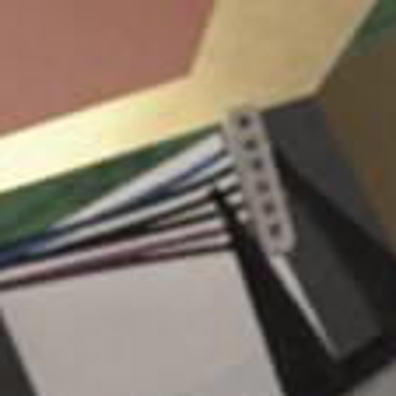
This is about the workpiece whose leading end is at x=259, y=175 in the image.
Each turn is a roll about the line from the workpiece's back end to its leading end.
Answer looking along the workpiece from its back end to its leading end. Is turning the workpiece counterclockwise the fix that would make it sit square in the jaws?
no

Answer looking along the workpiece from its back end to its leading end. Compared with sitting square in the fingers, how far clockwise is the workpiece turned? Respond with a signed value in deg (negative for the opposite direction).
-19
